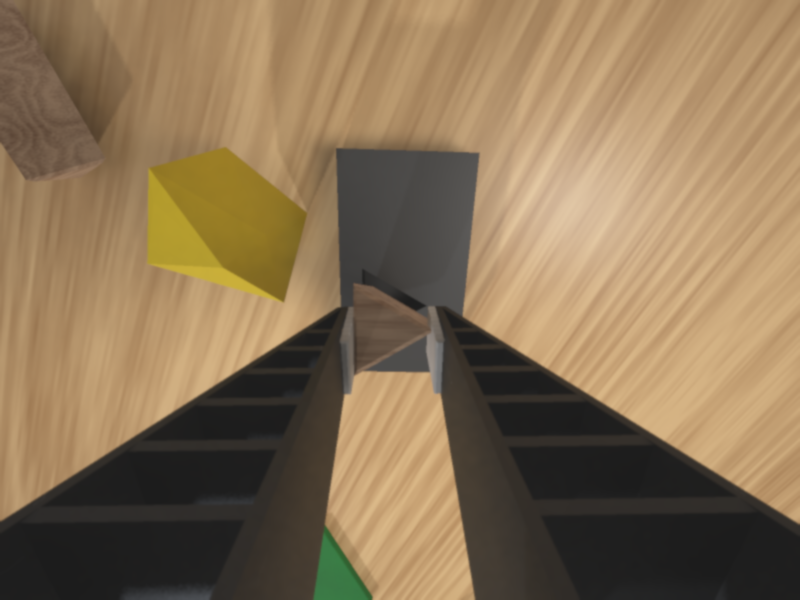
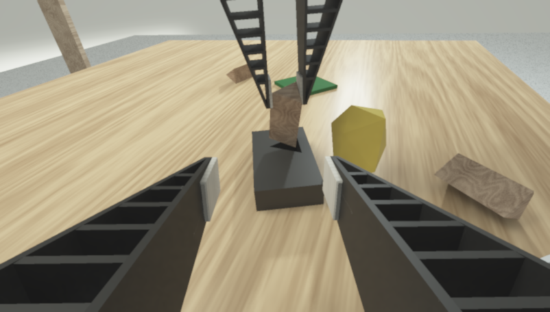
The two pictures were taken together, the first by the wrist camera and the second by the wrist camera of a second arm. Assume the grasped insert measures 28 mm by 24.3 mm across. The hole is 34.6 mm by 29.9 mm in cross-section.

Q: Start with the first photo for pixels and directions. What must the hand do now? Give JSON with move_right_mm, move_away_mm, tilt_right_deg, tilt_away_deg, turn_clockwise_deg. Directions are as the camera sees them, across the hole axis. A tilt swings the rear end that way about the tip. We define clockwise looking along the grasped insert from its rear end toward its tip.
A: {"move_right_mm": -3.4, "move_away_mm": -3.7, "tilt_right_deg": 4, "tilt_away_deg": 20, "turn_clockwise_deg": 2}
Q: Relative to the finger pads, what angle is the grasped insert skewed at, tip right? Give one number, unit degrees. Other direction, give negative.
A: 3.2
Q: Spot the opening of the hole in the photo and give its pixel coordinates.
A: (384, 304)
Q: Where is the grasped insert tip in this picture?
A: (391, 317)
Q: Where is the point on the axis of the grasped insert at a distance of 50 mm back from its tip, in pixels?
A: (382, 328)
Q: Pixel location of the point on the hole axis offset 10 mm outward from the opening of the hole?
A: (383, 313)
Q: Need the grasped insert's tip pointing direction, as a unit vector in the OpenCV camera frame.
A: [0.04, -0.03, 1.00]
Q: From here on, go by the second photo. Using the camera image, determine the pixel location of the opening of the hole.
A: (289, 144)
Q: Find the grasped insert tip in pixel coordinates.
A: (285, 137)
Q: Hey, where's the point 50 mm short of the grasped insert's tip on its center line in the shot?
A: (289, 99)
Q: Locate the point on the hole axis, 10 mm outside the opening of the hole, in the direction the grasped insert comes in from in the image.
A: (288, 135)
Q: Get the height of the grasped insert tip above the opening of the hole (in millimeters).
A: 6.3 mm
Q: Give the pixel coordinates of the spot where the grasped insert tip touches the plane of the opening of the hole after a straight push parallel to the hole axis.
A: (285, 143)
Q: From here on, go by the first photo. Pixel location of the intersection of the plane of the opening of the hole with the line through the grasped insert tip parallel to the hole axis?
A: (391, 312)
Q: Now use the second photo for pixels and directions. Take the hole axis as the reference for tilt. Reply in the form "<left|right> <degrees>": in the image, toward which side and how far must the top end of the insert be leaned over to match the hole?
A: left 5.8
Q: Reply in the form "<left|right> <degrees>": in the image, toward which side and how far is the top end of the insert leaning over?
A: right 5.8
